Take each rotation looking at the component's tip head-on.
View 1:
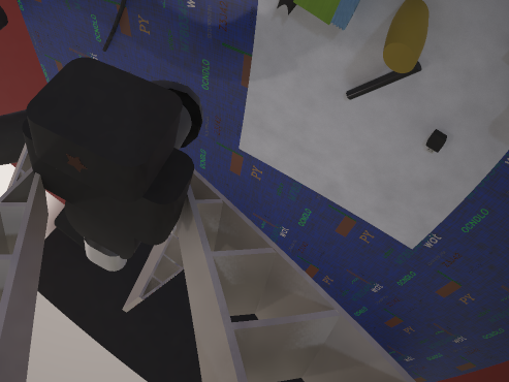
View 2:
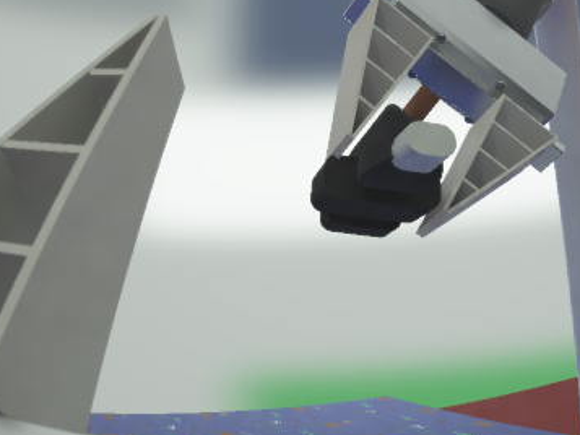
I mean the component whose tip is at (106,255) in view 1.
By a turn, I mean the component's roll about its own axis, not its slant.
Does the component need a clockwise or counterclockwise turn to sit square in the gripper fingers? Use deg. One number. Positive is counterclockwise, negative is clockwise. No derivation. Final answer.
-32
